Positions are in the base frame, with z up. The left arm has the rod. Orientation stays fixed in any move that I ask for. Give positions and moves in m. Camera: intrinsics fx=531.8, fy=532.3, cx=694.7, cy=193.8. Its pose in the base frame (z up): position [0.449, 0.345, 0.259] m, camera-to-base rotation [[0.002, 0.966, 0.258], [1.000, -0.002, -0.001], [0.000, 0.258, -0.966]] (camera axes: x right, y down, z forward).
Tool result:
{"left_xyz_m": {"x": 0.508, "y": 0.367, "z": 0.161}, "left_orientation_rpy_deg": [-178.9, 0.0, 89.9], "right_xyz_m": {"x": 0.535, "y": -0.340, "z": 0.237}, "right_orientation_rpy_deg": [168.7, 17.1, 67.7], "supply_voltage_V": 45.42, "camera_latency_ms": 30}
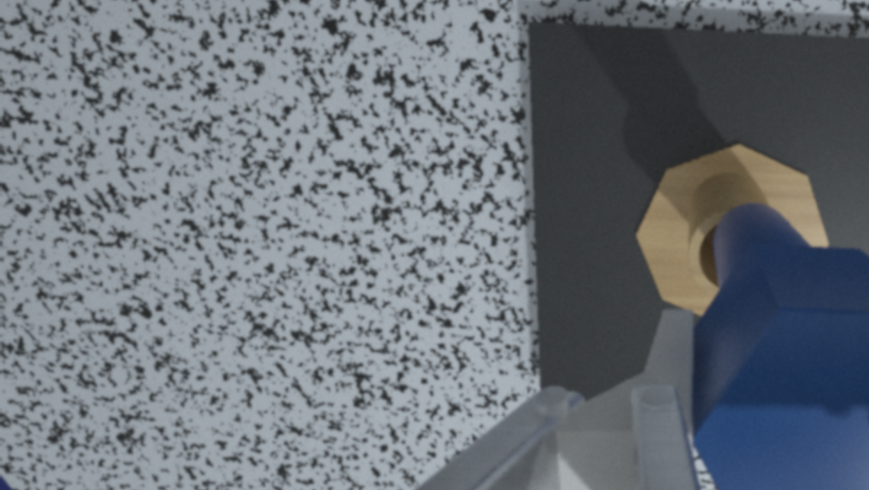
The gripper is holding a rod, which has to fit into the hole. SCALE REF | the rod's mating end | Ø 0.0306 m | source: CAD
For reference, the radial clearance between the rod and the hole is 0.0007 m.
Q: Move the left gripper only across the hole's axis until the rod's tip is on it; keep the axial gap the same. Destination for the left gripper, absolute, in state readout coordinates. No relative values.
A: {"x": 0.517, "y": 0.362, "z": 0.161}
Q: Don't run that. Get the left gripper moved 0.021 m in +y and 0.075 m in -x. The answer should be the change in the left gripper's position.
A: {"x": -0.075, "y": 0.021, "z": 0.000}
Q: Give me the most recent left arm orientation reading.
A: [-178.9, 0.0, 89.9]
